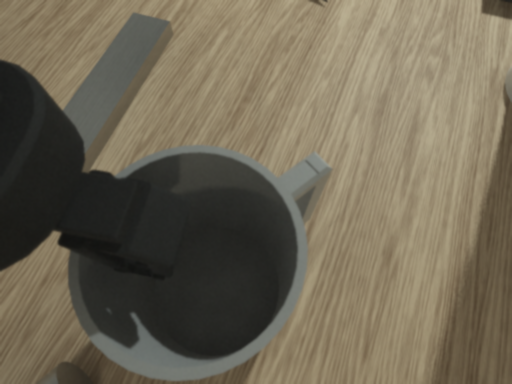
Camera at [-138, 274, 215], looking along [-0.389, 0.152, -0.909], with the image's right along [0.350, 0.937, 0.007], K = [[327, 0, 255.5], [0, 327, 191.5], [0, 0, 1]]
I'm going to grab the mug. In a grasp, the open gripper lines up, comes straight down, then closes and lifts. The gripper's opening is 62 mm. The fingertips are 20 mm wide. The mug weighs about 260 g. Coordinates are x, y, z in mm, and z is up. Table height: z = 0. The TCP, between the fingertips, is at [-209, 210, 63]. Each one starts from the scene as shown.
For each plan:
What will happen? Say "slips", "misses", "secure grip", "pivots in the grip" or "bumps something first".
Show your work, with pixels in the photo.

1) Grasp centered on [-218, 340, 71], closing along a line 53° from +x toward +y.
Open fingertips: [262, 123] and [378, 151]
Their height above the table: 71 mm
Way in: clear.
Between the pads: nothing. They close 9 mm to the side of it.
Answer: misses

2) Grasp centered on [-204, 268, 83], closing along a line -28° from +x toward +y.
Open fingertips: [173, 261] and [204, 134]
Their height above the table: 83 mm
Way in: clear.
The fingers overlap it by 17 mm from their tips.
Width at the pads: 8 mm
Once gripped, the pads press on it head-on.
Weight: about 260 g
Center of mass: [218, 267], 37 mm horizontally from the middle of where it's gripped
The pads can hold that.
Answer: secure grip

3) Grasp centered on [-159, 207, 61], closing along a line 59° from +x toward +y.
Open fingertips: [20, 336] and [159, 366]
Their height above the table: 61 mm
Way in: a finger hits the mug at [132, 369].
Answer: bumps something first
